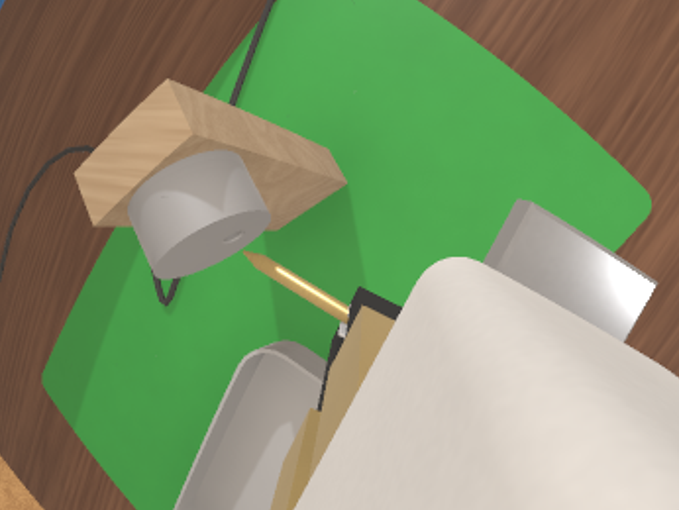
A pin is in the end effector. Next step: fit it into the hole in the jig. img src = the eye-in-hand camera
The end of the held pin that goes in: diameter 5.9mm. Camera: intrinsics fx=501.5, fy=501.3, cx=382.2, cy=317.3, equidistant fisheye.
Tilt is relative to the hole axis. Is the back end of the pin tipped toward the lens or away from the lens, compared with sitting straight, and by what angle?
Toward the lens, 19°
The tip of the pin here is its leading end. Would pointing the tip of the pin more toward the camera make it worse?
No
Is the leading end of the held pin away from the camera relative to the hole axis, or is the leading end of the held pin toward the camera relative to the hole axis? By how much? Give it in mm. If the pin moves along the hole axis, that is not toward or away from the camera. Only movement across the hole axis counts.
Unclear from this view: probably between 2.0 mm toward and 9.0 mm away. I'd look again from closer, or from another side.
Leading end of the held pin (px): (243, 251)
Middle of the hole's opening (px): (233, 237)
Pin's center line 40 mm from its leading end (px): (325, 302)
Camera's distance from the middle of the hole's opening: 19.7 cm
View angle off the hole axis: 73°
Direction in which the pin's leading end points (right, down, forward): [-0.84, -0.50, 0.22]
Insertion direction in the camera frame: [-0.48, -0.88, 0.01]
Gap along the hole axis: 6.4 mm
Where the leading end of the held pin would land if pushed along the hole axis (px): (236, 237)
